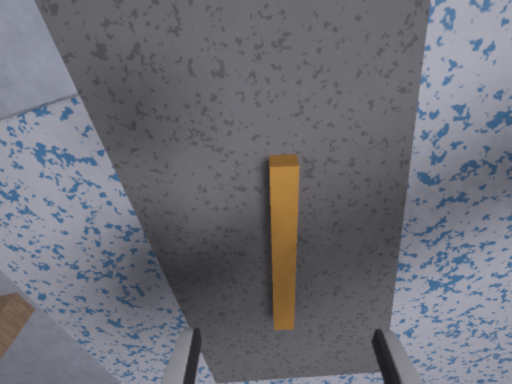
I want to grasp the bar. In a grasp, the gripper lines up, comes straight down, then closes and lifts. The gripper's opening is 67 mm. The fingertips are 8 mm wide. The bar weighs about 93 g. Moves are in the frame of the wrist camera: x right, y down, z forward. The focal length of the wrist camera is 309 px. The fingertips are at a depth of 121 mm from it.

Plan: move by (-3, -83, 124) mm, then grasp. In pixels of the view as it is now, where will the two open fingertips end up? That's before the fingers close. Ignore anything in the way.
(225, 157) and (309, 156)

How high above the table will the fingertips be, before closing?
13 mm

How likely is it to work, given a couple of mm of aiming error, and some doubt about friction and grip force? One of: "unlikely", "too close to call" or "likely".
unlikely

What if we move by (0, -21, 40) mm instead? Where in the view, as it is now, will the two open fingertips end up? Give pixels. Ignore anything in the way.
(214, 258) and (343, 259)

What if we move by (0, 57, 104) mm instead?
(225, 346) and (318, 346)
